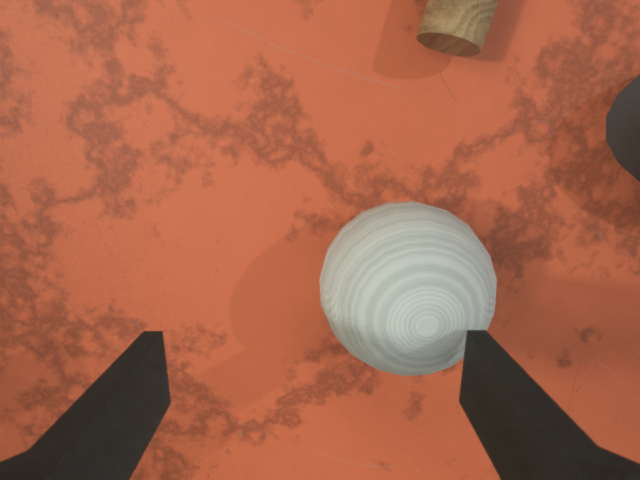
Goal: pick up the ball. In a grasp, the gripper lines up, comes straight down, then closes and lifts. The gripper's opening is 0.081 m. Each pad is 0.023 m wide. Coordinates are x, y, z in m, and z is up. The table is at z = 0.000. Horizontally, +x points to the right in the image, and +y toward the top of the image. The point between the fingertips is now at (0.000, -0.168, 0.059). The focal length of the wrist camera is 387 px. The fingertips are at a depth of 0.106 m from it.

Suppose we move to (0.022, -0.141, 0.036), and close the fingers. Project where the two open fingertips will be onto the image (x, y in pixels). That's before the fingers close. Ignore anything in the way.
(254, 247) and (511, 247)

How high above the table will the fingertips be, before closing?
0.036 m

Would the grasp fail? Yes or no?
No

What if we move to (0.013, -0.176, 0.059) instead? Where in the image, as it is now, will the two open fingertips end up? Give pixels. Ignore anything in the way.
(216, 391) and (505, 389)

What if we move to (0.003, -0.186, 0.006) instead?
(225, 332) and (419, 331)

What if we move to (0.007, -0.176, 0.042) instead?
(209, 360) and (461, 359)

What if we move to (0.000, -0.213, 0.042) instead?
(198, 453) and (432, 452)
